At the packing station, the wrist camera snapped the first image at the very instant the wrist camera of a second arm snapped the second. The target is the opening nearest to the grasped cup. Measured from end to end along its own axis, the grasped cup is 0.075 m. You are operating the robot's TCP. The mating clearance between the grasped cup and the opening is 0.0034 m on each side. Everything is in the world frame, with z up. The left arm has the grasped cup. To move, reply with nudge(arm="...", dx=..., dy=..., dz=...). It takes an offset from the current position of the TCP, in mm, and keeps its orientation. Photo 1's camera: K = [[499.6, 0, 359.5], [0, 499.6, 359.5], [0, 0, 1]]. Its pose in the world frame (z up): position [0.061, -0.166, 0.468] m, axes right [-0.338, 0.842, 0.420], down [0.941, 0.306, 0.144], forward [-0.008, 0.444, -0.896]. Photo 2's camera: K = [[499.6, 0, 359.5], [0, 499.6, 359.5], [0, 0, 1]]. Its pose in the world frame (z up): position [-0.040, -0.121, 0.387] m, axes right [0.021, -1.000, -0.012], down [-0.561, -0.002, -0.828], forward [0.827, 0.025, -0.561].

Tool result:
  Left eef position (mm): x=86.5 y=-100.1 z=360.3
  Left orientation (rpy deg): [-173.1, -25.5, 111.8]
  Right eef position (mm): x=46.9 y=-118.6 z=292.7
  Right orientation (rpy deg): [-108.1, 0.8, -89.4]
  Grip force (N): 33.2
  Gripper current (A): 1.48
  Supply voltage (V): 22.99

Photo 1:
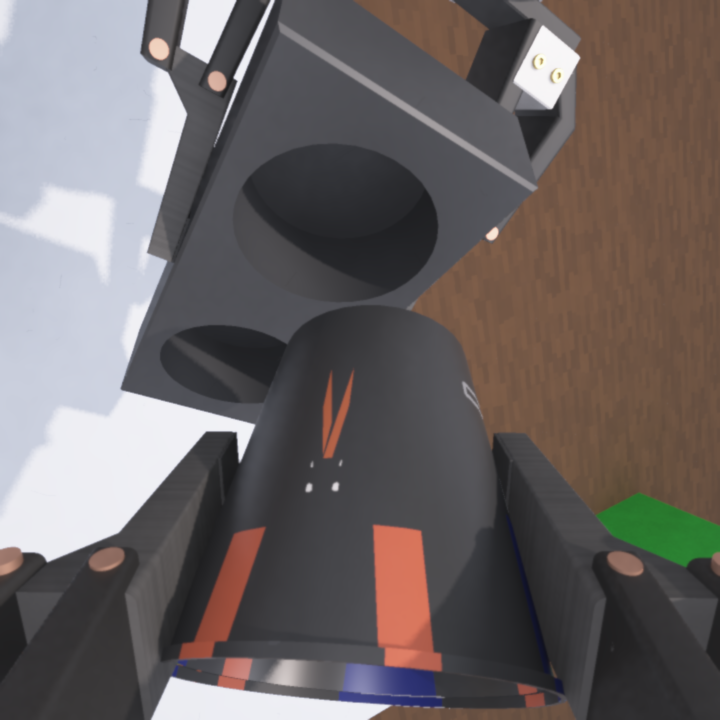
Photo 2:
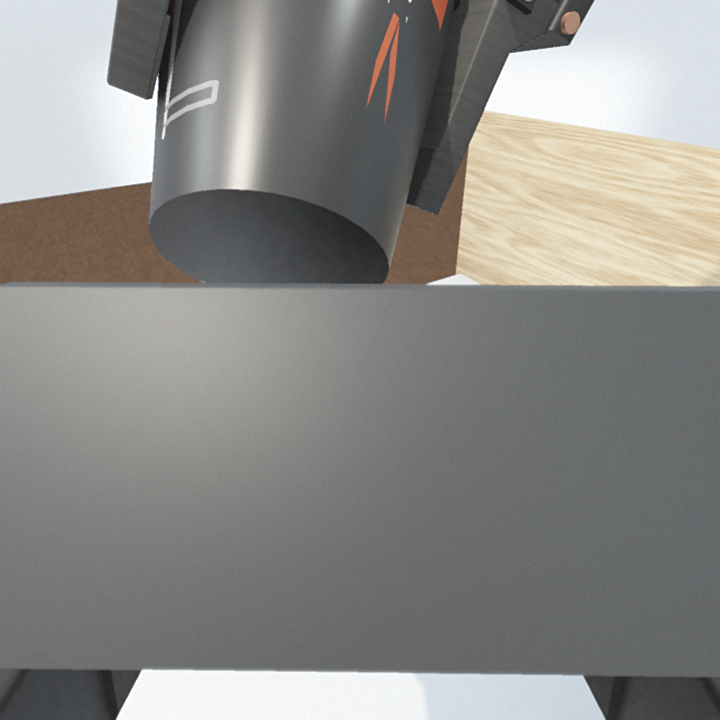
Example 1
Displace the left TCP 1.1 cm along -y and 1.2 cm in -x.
nudge(arm="left", dx=-12.0, dy=-11.0, dz=0.0)
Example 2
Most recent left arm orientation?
[-173.1, -25.5, 111.8]
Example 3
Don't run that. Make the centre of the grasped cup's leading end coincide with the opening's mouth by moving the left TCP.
nudge(arm="left", dx=-31.1, dy=-20.1, dz=-10.5)
